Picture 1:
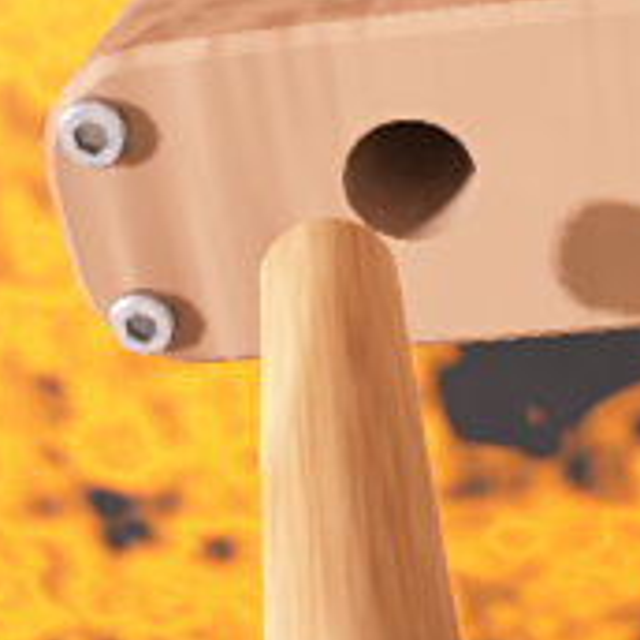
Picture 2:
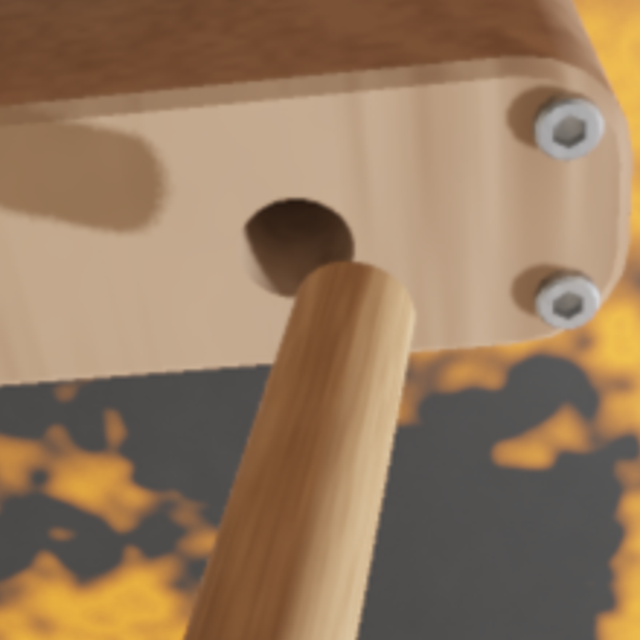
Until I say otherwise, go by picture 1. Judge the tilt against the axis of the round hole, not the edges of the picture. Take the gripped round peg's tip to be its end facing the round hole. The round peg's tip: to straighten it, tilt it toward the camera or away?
Toward, by 2°.
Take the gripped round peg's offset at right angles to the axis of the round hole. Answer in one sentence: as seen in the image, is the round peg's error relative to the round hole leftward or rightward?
Its error is leftward.
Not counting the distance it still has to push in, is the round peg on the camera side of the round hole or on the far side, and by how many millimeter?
On the far side, 2.4 mm.
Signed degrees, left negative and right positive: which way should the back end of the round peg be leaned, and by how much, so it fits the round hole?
-9°
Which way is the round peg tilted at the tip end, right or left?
Left
